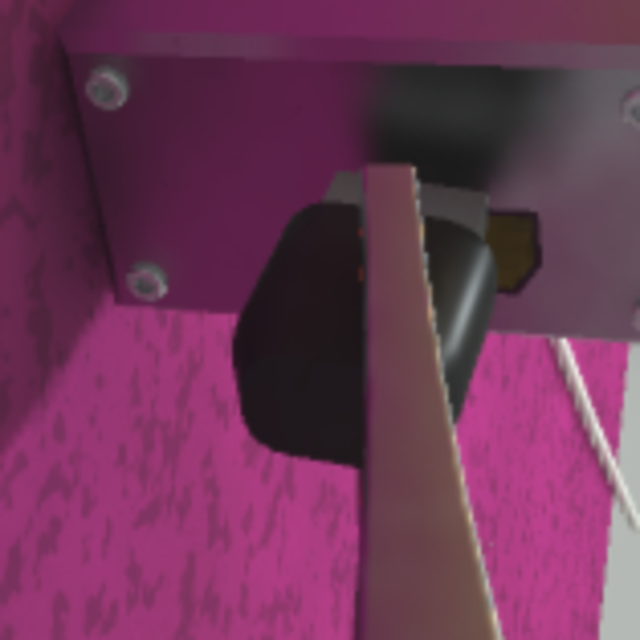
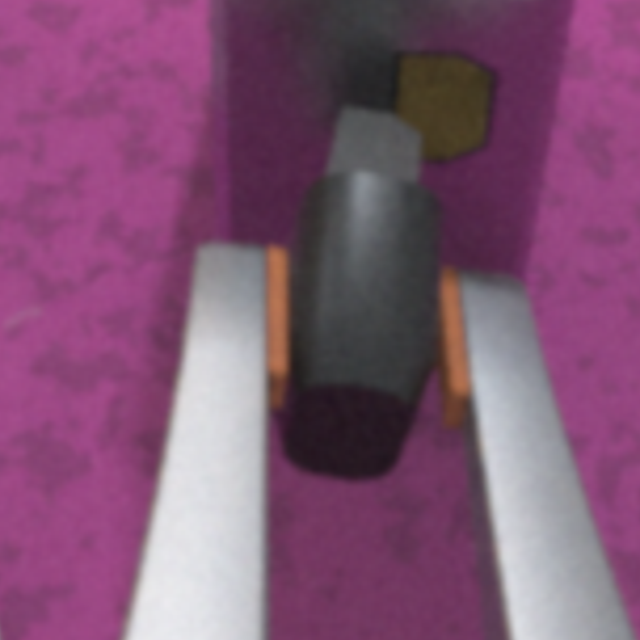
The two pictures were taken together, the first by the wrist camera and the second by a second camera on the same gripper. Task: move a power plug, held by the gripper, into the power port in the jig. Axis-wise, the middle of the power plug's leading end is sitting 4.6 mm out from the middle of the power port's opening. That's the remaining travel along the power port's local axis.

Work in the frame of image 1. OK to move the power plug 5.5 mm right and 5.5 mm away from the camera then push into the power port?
No. Tilt the power plug's rear end 4.3° away from the camera, pivoting on its leading end. Turn it 7.6° counterclockwise, as seen from its rear end. Then make that move, and slide it straight in.
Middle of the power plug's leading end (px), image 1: (411, 216)
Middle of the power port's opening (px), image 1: (457, 249)
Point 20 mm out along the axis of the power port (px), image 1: (412, 374)
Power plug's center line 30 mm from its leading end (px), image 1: (337, 395)
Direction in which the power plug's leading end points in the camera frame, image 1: [0.26, -0.48, 0.84]
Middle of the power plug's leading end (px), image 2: (370, 160)
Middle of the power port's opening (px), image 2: (442, 108)
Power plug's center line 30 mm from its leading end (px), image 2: (349, 409)
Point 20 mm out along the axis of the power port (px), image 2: (448, 268)
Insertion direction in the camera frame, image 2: [0.03, -0.76, 0.65]
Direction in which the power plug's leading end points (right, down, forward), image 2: [0.10, -0.74, 0.67]
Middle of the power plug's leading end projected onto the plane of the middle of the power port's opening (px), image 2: (370, 126)
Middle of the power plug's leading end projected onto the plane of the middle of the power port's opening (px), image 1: (421, 189)

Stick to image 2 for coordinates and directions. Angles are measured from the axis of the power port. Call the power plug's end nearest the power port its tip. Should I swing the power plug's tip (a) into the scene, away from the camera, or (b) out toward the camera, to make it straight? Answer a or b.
b
